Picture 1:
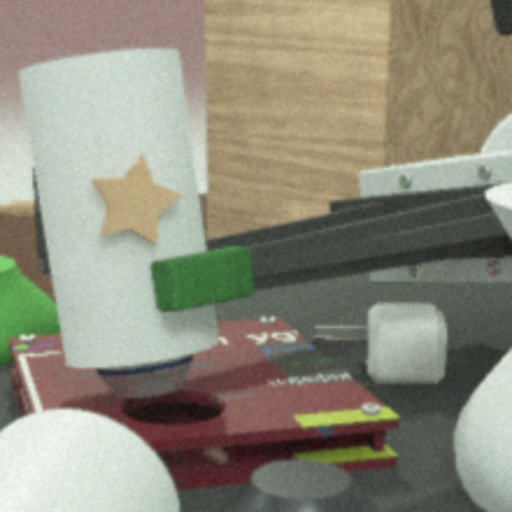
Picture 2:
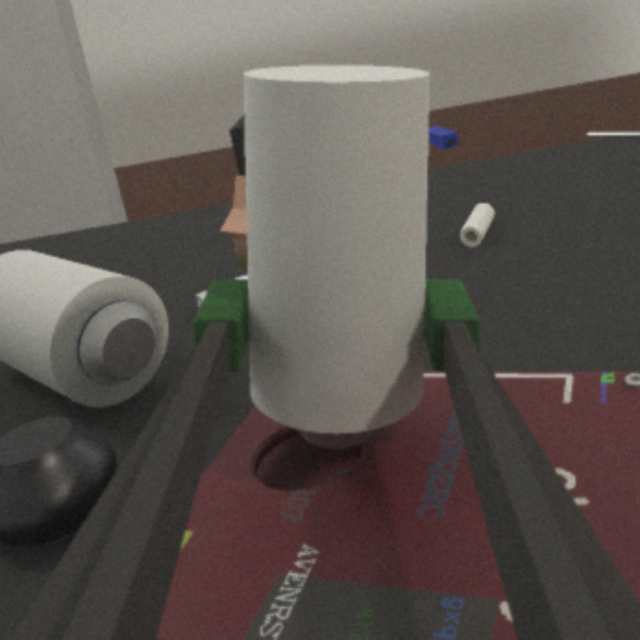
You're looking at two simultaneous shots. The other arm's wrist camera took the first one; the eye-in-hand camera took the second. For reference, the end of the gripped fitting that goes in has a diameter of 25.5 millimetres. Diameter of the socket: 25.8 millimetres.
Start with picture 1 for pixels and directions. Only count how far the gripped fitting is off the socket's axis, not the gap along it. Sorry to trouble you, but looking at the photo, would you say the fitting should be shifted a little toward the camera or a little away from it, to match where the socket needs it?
toward
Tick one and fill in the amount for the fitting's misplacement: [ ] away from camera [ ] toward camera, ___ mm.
Away from camera, 4.8 mm
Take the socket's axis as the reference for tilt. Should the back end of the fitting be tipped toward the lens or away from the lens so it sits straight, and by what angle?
Toward the lens, 9°
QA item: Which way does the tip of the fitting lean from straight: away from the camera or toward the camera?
The tip leans 9° toward the camera.
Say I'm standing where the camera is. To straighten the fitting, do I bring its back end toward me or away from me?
Toward
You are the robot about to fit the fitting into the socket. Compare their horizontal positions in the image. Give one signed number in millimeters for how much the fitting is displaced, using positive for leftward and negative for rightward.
+6.5 mm
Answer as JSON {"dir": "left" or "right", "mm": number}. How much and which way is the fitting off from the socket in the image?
{"dir": "left", "mm": 6.5}
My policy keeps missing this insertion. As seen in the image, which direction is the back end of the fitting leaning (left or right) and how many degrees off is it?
Left, 7 degrees
